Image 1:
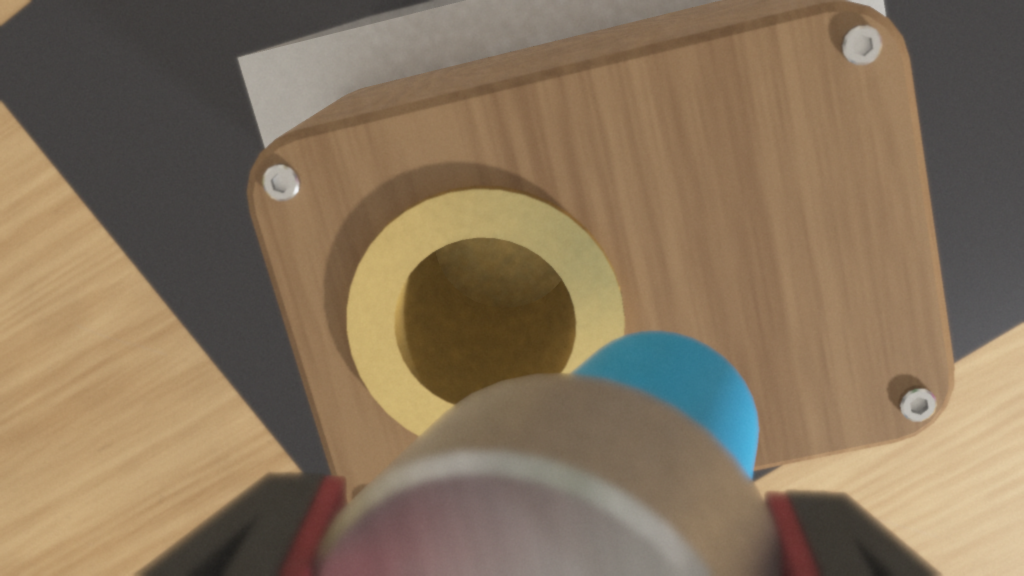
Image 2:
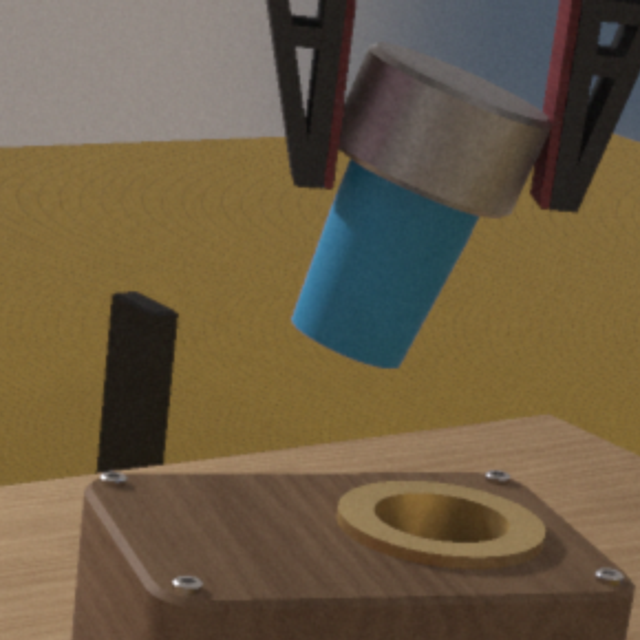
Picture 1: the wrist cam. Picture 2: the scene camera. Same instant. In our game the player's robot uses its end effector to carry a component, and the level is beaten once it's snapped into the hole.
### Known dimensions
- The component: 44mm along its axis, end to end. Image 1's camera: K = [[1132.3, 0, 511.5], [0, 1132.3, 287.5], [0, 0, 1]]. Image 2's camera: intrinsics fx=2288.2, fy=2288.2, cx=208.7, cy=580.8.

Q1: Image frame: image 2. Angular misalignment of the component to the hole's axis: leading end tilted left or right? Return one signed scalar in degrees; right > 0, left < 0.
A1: -16

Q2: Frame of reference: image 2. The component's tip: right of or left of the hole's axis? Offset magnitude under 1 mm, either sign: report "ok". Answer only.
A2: Left

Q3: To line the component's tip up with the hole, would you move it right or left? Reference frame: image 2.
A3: Right

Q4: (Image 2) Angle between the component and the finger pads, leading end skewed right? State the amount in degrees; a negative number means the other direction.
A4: -17

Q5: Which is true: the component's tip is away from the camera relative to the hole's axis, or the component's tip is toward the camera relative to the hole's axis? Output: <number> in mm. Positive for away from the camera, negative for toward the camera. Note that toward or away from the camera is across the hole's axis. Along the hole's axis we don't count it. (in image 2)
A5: -2.9

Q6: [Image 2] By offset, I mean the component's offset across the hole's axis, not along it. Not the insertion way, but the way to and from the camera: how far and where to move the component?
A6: 2.9 mm farther from the camera

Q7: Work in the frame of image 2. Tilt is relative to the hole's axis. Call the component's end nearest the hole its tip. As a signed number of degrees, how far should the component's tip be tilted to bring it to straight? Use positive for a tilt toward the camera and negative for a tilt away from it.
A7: -2°

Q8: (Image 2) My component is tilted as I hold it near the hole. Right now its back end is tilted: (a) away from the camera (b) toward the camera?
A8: a
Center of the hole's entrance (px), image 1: (484, 326)
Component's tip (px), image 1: (661, 422)
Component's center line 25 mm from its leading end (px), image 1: (593, 540)
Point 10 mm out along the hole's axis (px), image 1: (478, 353)
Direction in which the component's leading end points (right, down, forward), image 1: [0.33, -0.26, 0.91]
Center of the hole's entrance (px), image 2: (441, 517)
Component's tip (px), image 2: (346, 341)
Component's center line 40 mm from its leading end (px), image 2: (450, 107)
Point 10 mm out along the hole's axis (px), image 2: (450, 459)
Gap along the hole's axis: 28.2 mm
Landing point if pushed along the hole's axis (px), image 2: (324, 507)
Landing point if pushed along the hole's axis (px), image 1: (643, 330)

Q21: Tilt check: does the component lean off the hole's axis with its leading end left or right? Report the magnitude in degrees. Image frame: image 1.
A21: Right, 17 degrees
